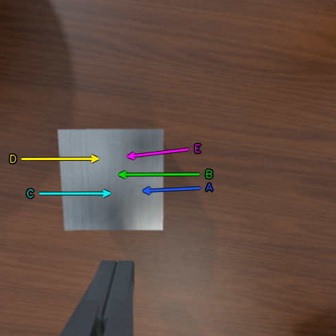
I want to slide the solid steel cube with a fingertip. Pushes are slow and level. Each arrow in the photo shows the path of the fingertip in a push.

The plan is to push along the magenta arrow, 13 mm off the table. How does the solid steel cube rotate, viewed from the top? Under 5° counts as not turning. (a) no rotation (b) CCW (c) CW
b
